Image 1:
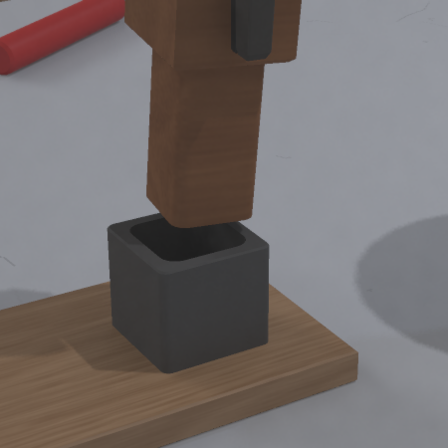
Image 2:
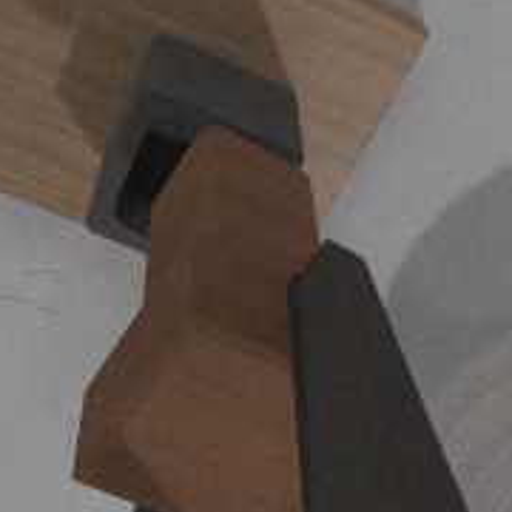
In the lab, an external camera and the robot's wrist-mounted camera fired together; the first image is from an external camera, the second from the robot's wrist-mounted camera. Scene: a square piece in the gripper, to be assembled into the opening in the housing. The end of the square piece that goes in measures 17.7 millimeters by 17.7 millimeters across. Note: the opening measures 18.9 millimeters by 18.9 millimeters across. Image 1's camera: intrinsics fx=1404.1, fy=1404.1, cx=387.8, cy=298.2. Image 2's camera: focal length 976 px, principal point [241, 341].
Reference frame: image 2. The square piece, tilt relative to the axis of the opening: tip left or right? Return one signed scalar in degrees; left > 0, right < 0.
2
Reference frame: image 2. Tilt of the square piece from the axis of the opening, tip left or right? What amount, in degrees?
Left, 2 degrees
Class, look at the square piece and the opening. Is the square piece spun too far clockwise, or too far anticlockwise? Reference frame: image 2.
clockwise
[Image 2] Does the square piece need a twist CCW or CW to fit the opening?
It needs a 6° twist CCW.
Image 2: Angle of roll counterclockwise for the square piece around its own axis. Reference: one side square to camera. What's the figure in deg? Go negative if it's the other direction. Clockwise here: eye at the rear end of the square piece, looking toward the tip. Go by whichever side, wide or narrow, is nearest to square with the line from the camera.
-32
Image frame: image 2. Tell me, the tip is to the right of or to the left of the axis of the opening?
Right
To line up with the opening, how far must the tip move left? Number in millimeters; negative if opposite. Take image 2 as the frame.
5.4
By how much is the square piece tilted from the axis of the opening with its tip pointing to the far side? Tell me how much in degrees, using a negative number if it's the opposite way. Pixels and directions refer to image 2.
-4
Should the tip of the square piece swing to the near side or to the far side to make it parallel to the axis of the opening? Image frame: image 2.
Far side
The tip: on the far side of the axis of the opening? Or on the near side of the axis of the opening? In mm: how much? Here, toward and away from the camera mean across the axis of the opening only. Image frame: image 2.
Near side, 1.5 mm
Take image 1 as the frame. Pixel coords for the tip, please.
[199, 204]
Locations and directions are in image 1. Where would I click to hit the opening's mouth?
[187, 234]
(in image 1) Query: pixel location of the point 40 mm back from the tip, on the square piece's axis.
[210, 14]
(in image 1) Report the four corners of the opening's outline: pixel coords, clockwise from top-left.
[123, 227], [205, 207], [252, 242], [168, 264]
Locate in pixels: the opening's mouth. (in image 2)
[192, 192]
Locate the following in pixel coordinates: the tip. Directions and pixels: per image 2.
[230, 199]
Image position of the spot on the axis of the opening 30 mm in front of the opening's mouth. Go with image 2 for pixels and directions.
[181, 305]
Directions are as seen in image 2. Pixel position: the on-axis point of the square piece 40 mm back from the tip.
[236, 390]
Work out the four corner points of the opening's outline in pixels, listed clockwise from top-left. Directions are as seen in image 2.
[156, 108], [280, 163], [224, 268], [106, 220]
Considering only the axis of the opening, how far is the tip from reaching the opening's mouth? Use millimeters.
4.2 mm
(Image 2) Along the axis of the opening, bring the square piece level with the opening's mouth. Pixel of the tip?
[230, 185]
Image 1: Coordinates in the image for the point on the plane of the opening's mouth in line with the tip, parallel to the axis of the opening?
[199, 223]
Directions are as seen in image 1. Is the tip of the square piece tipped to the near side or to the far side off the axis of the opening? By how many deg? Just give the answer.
Far side, 1 degree
